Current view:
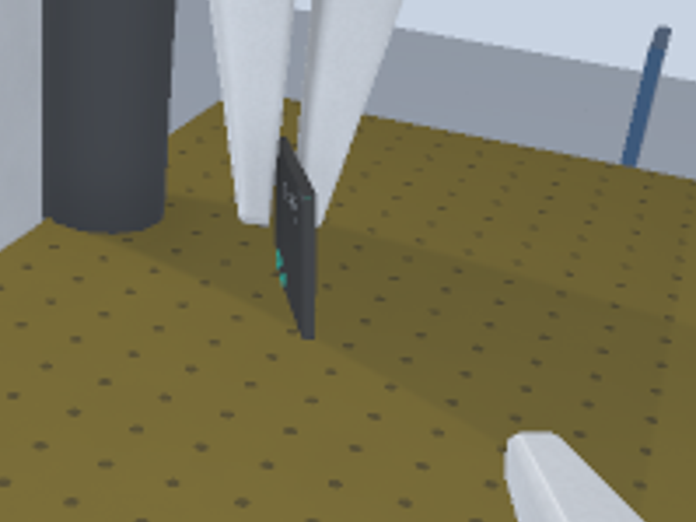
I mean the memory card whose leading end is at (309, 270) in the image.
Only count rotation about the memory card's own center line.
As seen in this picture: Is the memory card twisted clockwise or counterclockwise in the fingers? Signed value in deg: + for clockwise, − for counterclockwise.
-10.3
